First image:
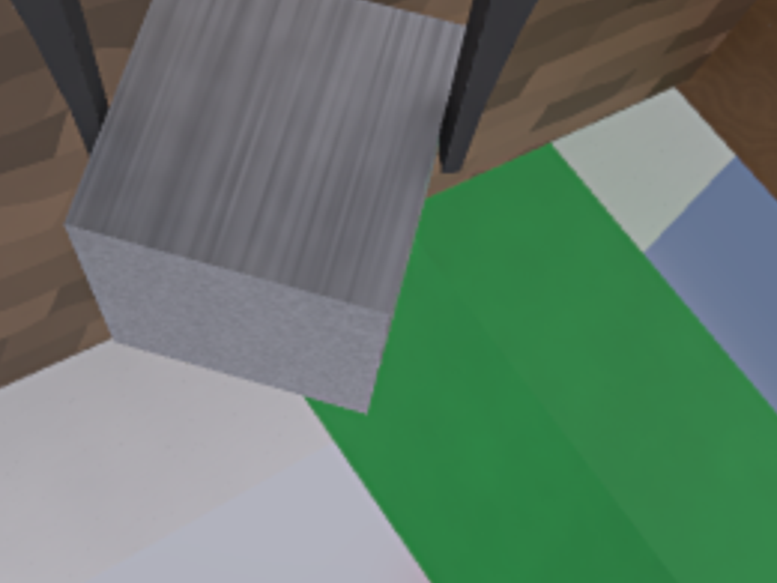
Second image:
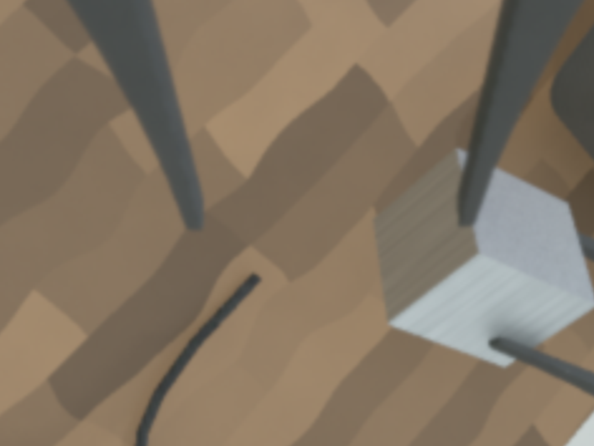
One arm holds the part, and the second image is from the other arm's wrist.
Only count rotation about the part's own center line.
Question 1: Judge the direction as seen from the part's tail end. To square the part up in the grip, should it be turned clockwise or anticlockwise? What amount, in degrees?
17° anticlockwise
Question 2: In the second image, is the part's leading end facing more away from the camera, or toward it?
toward
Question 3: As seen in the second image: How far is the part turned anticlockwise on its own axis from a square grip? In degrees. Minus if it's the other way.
+17
